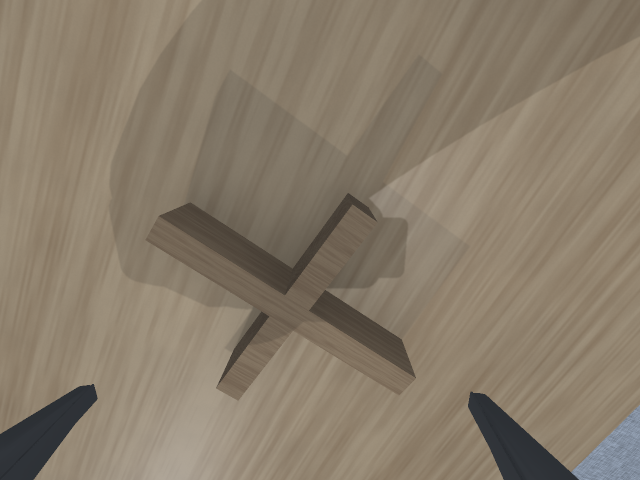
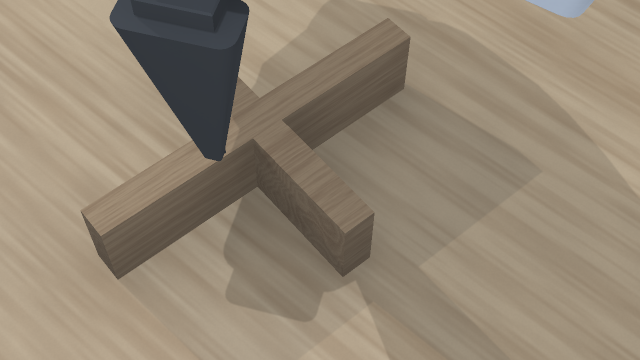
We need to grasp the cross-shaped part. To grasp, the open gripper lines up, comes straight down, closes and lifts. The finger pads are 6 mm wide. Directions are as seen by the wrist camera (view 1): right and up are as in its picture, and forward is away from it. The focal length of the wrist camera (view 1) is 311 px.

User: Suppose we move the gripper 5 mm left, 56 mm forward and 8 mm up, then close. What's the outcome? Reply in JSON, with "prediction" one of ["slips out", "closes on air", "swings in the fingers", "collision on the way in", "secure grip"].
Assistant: {"prediction": "closes on air"}
